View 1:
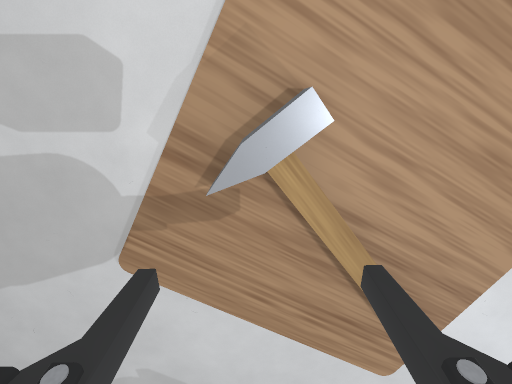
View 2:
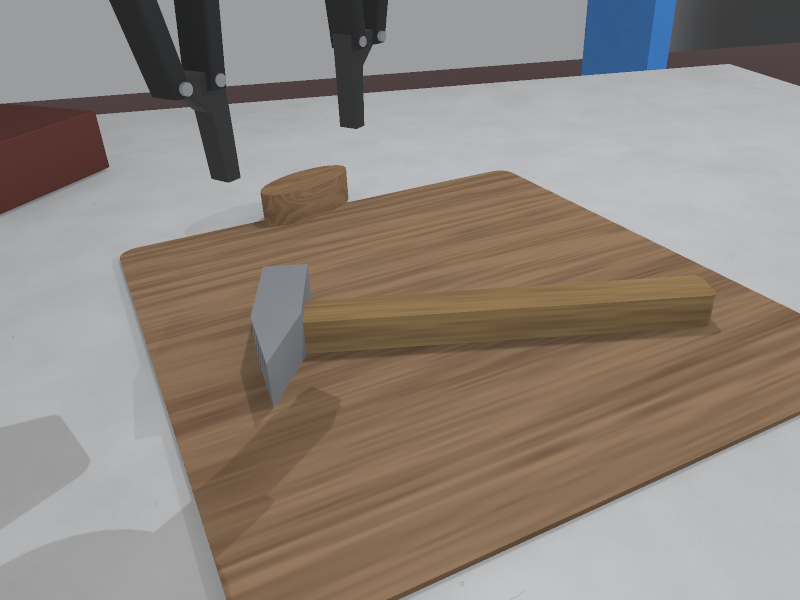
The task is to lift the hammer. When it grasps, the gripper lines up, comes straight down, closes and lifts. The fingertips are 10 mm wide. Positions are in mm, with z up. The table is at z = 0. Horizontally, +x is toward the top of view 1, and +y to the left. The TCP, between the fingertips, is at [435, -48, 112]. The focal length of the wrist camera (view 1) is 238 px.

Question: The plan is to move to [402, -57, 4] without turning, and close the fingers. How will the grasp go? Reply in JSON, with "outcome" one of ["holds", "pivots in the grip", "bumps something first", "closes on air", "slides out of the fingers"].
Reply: {"outcome": "bumps something first"}

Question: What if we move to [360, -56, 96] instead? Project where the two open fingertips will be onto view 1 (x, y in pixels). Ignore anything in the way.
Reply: [206, 373] and [343, 371]

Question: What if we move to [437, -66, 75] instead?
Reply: [221, 225] and [367, 223]

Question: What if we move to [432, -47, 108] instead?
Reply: [161, 278] and [354, 275]

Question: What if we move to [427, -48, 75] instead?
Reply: [188, 243] and [329, 241]
